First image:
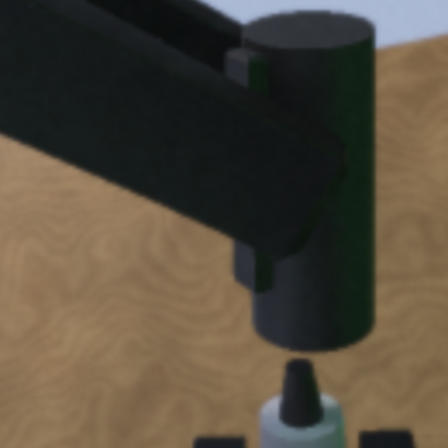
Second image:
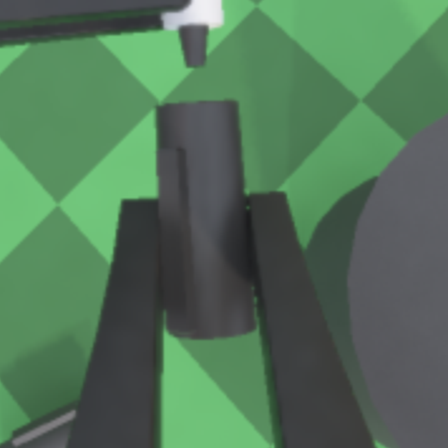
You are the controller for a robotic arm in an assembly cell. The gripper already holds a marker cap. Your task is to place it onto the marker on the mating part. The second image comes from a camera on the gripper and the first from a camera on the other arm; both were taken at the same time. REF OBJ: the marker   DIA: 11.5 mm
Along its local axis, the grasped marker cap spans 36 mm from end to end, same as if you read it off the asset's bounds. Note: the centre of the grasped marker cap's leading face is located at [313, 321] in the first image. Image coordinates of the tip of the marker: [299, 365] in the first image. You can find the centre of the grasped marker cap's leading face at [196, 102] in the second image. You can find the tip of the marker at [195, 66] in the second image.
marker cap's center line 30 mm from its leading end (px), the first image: [309, 84]
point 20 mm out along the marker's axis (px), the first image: [291, 215]
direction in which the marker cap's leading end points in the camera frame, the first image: [0.03, 0.95, 0.32]
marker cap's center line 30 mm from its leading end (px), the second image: [208, 287]
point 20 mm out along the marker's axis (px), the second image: [202, 186]
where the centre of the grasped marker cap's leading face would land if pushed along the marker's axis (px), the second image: [194, 67]
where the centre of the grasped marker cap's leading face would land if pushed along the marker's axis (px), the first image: [315, 365]
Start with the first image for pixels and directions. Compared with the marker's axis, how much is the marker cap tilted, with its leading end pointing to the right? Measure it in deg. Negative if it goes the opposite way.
-1
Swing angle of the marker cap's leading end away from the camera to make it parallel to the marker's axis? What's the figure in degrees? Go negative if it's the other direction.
+1
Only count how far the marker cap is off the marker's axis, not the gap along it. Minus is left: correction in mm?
-2.0 mm
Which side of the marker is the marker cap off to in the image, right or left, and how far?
Right, 2.0 mm
